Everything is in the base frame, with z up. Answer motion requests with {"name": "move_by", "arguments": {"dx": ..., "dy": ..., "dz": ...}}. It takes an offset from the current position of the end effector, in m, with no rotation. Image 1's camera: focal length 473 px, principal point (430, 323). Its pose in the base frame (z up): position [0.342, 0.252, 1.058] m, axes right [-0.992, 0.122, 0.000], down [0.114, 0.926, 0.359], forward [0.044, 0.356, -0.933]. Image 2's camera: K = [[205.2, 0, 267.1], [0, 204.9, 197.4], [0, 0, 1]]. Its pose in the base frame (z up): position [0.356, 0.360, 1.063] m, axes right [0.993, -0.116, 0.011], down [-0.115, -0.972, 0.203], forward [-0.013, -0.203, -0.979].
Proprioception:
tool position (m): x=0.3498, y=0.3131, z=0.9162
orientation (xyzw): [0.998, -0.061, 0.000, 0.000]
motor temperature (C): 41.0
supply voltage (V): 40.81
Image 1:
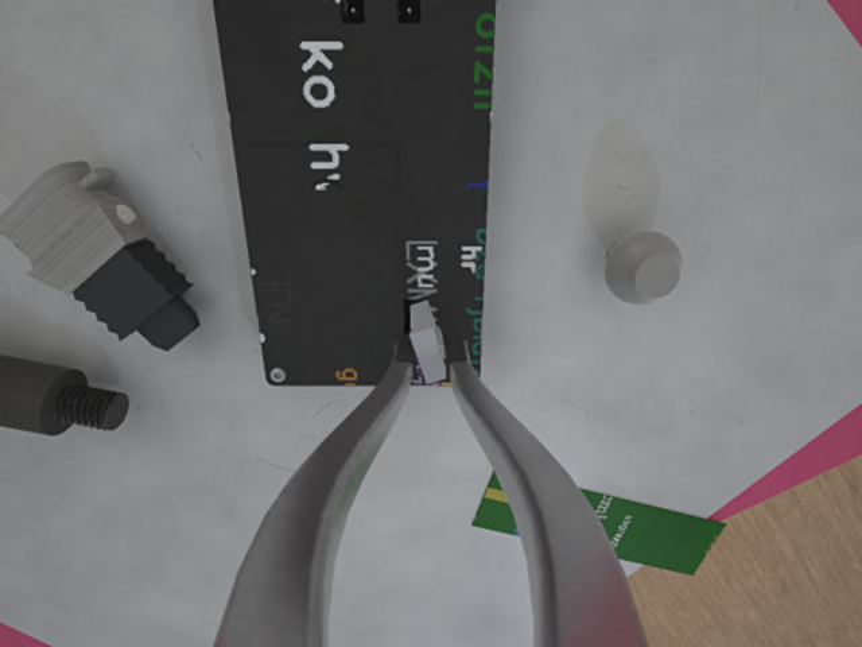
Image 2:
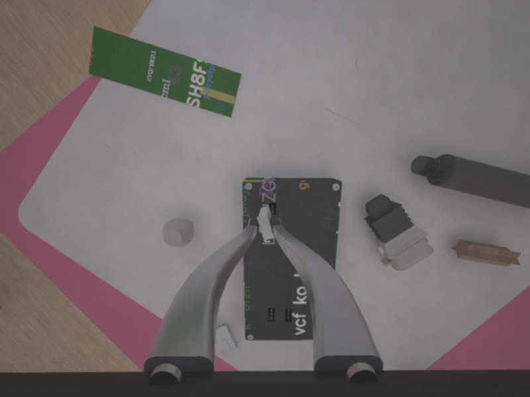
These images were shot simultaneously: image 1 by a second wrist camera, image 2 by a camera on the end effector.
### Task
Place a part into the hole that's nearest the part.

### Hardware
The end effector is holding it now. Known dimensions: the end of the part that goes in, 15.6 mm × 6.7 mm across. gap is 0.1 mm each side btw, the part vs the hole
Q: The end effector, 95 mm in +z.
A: {"name": "move_by", "arguments": {"dx": 0.0000, "dy": 0.0000, "dz": 0.0950}}

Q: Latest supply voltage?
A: 40.81 V

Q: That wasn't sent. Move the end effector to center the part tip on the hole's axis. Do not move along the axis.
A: {"name": "move_by", "arguments": {"dx": 0.0047, "dy": 0.0006, "dz": 0.0000}}
